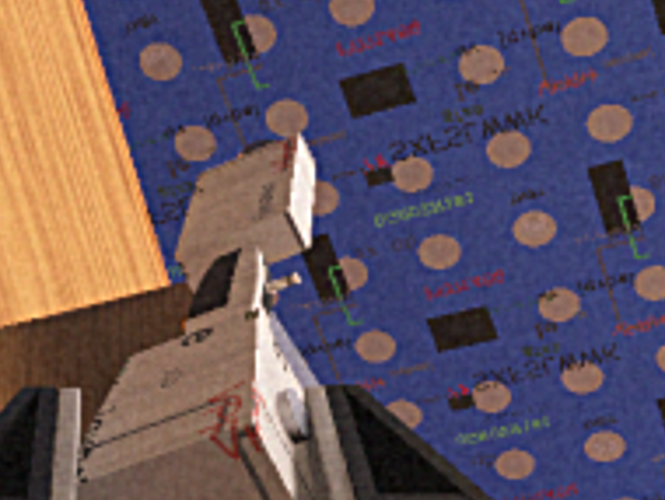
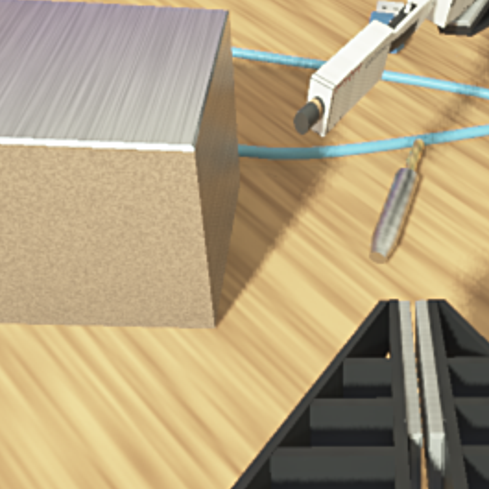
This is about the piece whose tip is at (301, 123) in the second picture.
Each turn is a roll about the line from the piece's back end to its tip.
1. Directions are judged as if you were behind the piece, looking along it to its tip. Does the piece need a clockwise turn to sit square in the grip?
Yes
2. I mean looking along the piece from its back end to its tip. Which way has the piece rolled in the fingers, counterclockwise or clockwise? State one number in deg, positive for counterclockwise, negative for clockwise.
27
